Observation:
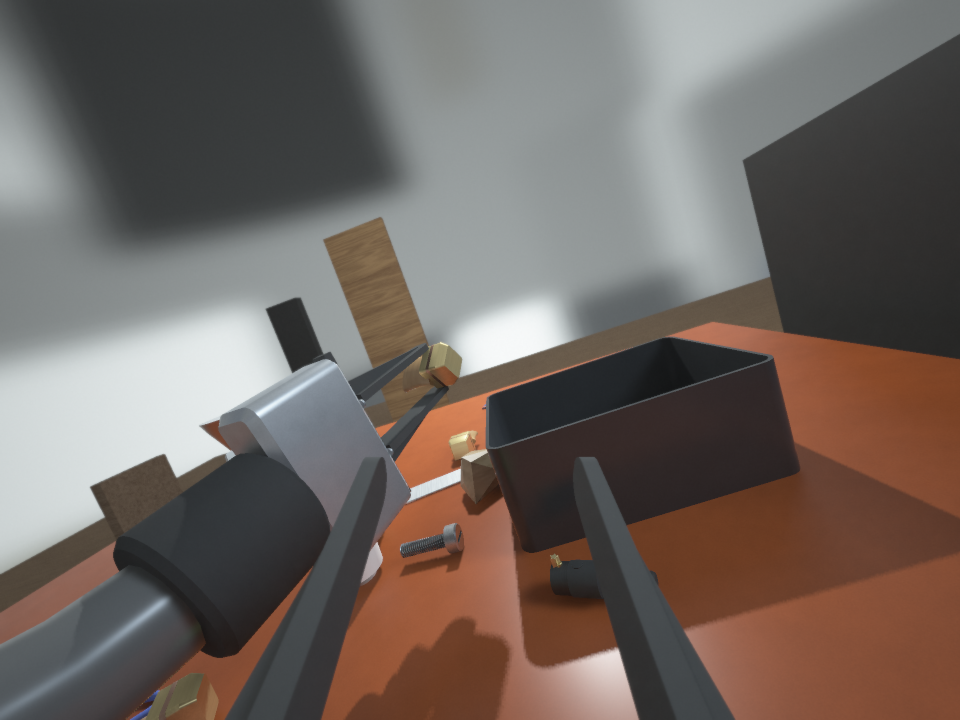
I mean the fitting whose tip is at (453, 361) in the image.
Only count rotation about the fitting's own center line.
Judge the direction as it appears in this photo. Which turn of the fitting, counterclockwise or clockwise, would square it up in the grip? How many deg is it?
Clockwise, 30°
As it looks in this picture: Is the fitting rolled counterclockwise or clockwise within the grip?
Counterclockwise
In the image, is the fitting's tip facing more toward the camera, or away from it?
Toward
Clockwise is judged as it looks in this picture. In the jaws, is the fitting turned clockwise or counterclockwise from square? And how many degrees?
Counterclockwise, 30°
